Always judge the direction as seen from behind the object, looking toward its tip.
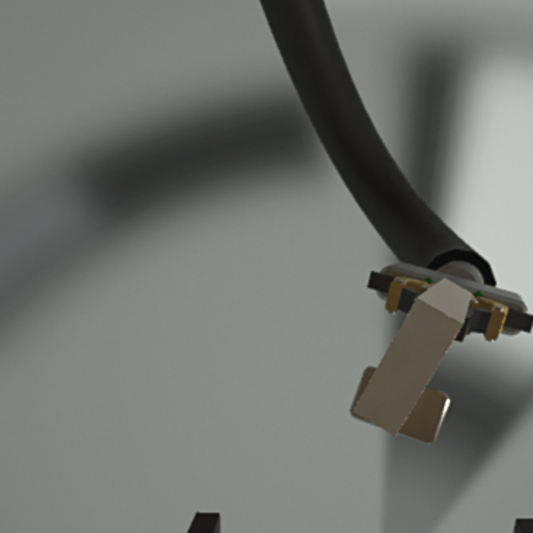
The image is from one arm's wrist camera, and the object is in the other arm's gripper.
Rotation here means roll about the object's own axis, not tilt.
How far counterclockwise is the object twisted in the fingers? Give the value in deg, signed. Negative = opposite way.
14
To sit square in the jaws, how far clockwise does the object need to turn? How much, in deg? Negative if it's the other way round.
14
